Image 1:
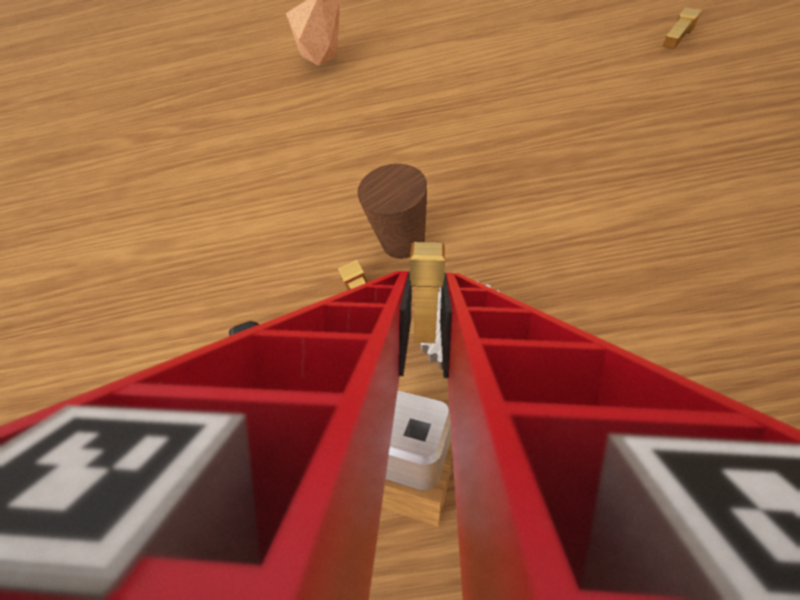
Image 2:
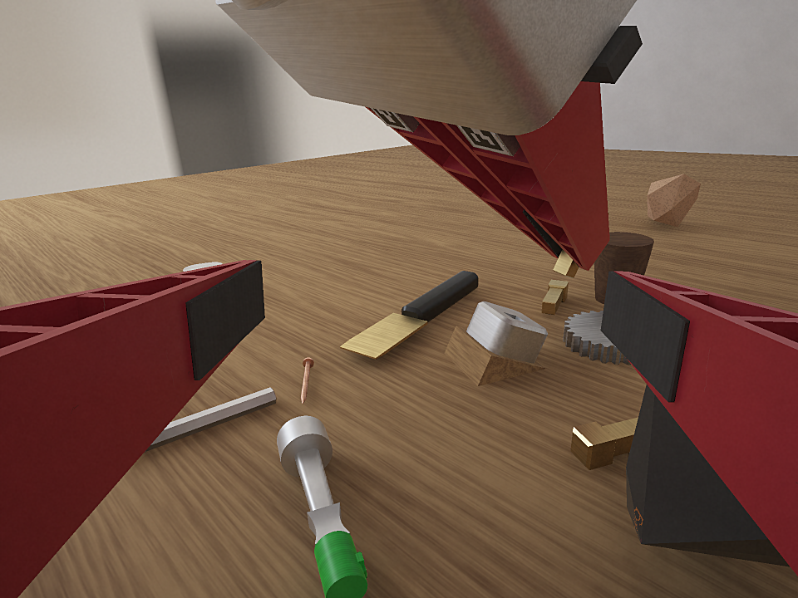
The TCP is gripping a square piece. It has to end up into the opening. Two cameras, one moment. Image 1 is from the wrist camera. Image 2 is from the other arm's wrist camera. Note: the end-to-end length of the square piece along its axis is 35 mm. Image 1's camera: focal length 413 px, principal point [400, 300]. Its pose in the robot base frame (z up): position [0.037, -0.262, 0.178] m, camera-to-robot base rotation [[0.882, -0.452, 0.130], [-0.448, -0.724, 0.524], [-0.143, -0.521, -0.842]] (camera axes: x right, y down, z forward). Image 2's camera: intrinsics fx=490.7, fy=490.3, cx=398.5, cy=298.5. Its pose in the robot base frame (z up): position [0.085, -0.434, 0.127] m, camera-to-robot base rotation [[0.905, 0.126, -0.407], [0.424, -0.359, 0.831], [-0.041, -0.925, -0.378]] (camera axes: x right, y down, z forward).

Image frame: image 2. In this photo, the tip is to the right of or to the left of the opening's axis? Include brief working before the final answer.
Tip at [563, 274], opening at [514, 317]
Gap along the axis ≈ 26.0 mm
Pushed straight in, it lands at [540, 323]
Its miss has a component of 26.1 px to the right
Scale that way ≈ 2.14 px/mm
Offset = 26.1 / 2.14 = 12.2 mm
Final answer: Right

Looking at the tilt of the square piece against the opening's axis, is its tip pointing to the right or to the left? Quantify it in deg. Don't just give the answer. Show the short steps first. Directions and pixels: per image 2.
Tip at [563, 274]
10 mm back along its center line: [571, 255]
If it were straight, that would be at [571, 255]
The difference has a component of 0.0 px to the right
At about 2.17 px/mm, that's 0.0 / 2.17 = 0.0 mm
Its tail end leans asin(0.0 / 10) = 0° that way
Final answer: 0°

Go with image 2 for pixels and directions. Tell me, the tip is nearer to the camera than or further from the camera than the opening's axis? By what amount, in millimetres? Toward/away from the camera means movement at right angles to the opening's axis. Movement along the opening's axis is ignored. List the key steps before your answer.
Image 2: tip at [563, 274], opening at [514, 317]
Image 1: tip at [424, 337], opening at [417, 429]
Let g be the gap along the axis, d the offset away from image 2's camera, and s the offset to the right in image 2
s ≈ 12.2 mm
In image 2 it looks 28.1 mm out along the axis: 0.99 g + 0.16 d = 28.1
In image 1 it looks 31.7 mm out along the axis: 0.62 g + 0.66 d + 0.42 s = 31.7
Solving: g = 25.8 mm, d = 16.0 mm
Final answer: Further, 16.0 mm

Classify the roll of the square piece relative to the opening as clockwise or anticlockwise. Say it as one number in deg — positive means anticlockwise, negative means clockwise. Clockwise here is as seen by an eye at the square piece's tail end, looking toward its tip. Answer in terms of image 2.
15

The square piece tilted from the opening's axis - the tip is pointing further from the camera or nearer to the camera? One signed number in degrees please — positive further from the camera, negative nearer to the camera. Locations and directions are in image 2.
0

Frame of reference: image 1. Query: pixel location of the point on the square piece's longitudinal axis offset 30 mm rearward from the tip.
[427, 263]

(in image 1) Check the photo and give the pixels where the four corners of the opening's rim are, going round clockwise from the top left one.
[409, 418], [431, 423], [425, 442], [402, 435]

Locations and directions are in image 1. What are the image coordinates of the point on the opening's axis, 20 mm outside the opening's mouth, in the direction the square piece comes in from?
[418, 390]

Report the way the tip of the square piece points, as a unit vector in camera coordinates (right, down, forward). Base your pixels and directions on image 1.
[0.01, 0.82, 0.57]

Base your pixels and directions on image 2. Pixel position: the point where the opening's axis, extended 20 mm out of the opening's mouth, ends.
[532, 278]

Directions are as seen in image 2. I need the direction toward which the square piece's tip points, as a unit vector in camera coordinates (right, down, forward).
[-0.36, 0.91, 0.21]

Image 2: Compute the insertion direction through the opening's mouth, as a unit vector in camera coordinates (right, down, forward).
[-0.36, 0.91, 0.21]

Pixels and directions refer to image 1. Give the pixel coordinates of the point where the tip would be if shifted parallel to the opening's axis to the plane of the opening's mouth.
[423, 388]

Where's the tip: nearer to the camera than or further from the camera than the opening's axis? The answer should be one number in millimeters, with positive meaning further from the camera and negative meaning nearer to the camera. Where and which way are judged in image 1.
19.9

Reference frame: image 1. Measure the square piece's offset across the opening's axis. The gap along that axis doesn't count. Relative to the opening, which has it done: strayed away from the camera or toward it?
away
